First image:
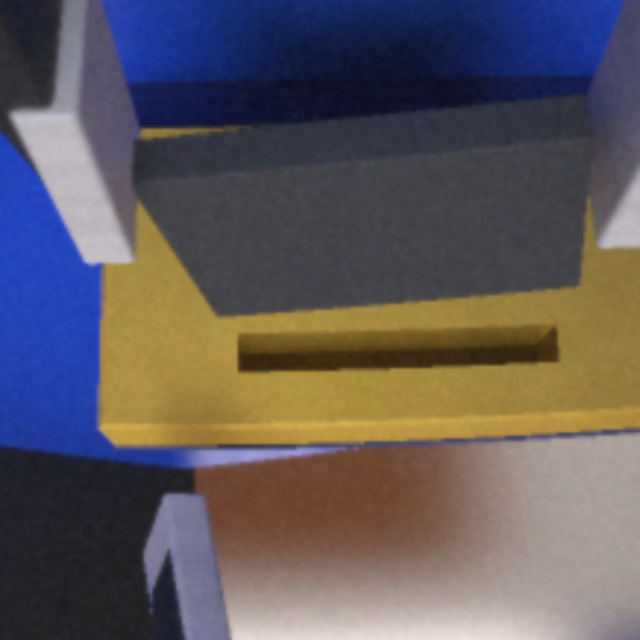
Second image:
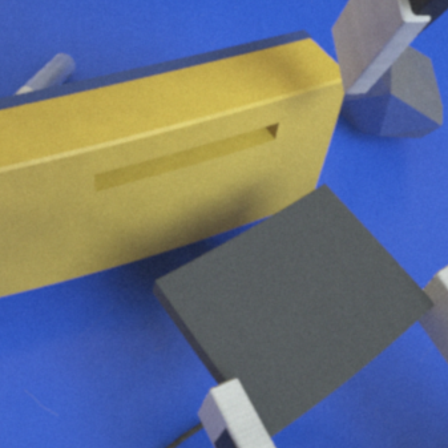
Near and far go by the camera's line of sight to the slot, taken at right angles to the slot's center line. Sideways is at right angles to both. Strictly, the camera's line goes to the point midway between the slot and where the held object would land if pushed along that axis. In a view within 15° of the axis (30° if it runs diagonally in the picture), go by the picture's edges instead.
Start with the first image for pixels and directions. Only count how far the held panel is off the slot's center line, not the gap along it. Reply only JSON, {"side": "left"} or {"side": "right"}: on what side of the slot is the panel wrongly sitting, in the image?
{"side": "left"}
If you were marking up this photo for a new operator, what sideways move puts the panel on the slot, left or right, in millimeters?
Right, 3.2 mm
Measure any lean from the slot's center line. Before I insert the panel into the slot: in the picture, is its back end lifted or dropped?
Lifted
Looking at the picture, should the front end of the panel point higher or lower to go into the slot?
higher
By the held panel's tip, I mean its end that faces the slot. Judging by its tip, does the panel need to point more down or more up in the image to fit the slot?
up
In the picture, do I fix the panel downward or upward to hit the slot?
Fix it downward in the picture.
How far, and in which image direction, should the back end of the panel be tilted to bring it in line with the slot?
11° to the right
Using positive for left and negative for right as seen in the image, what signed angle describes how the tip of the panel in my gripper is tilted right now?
-11°
